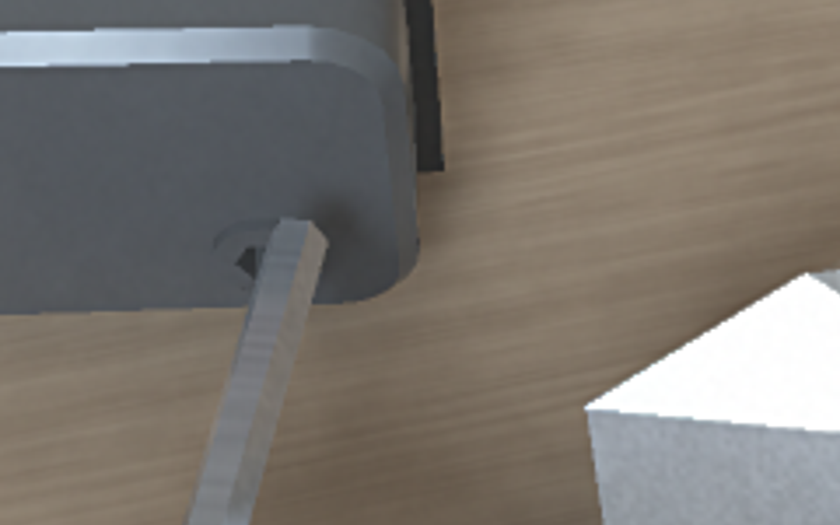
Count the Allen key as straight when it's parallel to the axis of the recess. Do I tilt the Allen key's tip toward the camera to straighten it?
Yes.
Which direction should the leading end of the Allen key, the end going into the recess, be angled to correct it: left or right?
left
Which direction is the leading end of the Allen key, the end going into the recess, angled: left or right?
right
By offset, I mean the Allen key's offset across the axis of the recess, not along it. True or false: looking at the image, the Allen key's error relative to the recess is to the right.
True
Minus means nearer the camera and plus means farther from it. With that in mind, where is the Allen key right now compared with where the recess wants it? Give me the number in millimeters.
-13.3 mm
